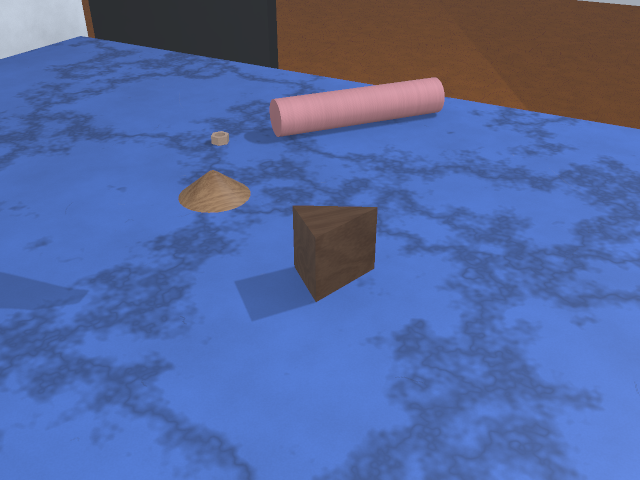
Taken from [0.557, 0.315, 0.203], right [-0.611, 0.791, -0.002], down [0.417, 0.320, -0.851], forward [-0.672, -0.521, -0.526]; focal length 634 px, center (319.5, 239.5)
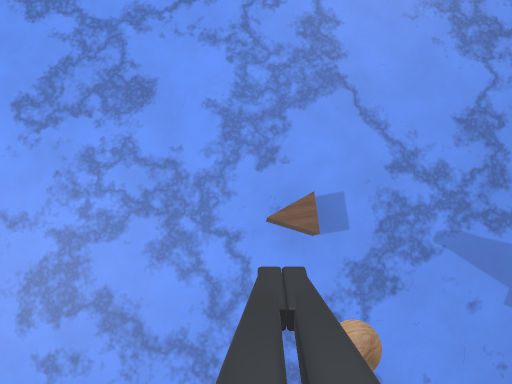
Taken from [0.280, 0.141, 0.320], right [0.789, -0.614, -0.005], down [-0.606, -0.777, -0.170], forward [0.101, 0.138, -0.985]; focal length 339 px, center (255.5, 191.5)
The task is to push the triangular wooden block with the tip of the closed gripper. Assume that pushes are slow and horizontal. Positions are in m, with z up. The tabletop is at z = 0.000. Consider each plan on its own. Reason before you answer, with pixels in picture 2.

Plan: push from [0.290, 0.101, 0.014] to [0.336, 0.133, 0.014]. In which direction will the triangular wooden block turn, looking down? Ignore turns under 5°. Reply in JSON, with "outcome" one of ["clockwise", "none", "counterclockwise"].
Center of mass: [297, 216]
Path: [294, 281] to [312, 219]
Looking along the push, its line passes 0.014 m right of the center of mass.
Pushing on the right turns it counterclockwise.
Answer: {"outcome": "counterclockwise"}

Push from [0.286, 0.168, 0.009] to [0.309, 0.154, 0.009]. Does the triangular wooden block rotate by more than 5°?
Center of mass: [297, 216]
Path: [244, 222] to [273, 219]
The line of the push goes through the center of mass.
That leaves almost no lever to turn it.
Answer: No.

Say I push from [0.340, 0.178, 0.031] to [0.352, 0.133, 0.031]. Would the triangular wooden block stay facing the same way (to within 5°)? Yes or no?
Center of mass: [297, 216]
Path: [285, 174] to [329, 206]
Looking along the push, its line passes 0.022 m left of the center of mass.
Pushing on the left turns it clockwise.
Answer: No

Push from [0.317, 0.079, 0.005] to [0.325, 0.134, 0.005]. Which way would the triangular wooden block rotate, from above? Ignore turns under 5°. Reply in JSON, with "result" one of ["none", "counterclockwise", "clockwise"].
Center of mass: [297, 216]
Path: [332, 281] to [300, 226]
The line of the push goes through the center of mass.
The fingertip meets that side 46° from head-on, so it slides along it, and the force ends up right of the center of mass.
That turns it counterclockwise.
Answer: {"result": "counterclockwise"}
